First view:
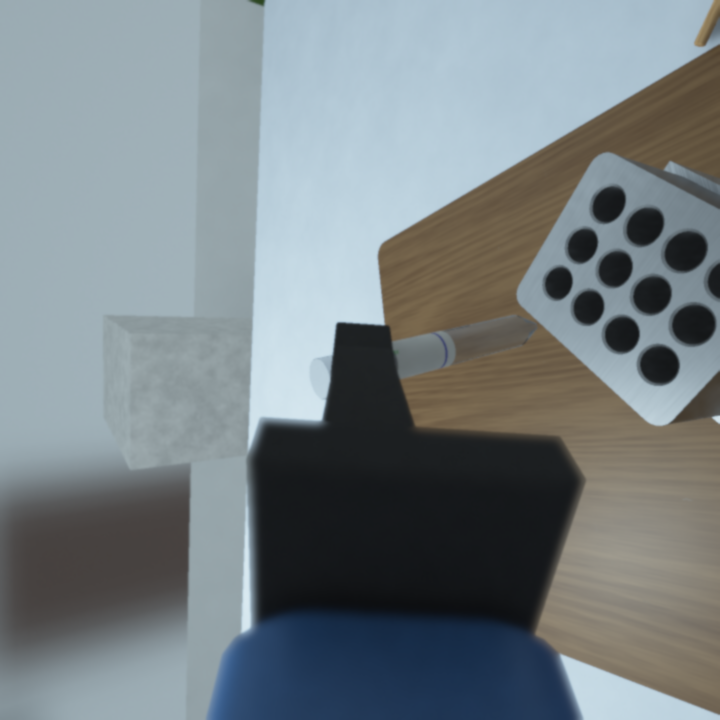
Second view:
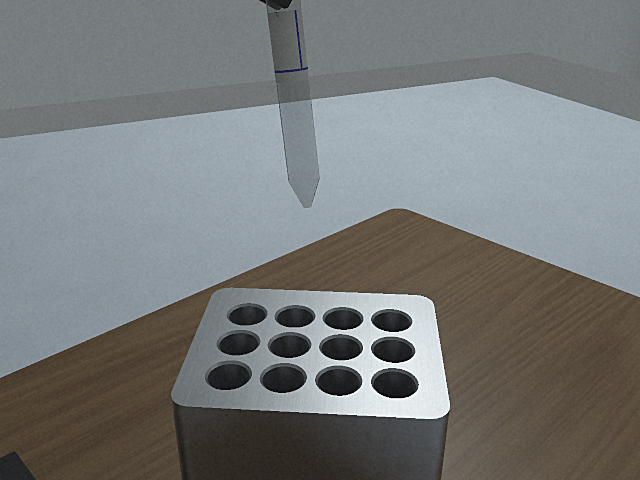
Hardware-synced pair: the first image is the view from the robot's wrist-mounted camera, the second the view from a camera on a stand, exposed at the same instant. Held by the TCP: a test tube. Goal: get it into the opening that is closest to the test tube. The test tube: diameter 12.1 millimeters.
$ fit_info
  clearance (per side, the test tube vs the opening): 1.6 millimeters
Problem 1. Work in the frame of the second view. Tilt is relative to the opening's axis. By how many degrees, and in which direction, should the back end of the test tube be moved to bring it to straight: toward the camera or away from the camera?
8°, toward the camera
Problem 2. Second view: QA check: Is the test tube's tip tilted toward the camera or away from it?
The tip is tilted 8° toward the camera.
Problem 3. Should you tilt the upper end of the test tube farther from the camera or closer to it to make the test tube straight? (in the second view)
closer
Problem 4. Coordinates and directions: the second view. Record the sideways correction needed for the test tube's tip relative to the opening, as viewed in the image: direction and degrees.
Left, 6°
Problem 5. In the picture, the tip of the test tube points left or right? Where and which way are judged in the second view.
right
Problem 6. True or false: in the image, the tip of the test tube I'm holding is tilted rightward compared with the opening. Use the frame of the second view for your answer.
True
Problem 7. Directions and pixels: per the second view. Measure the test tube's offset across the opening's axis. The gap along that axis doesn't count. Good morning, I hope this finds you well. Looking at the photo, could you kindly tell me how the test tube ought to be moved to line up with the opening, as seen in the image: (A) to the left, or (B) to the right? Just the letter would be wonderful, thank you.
A
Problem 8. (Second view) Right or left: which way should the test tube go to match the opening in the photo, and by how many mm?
Left, 5.4 mm
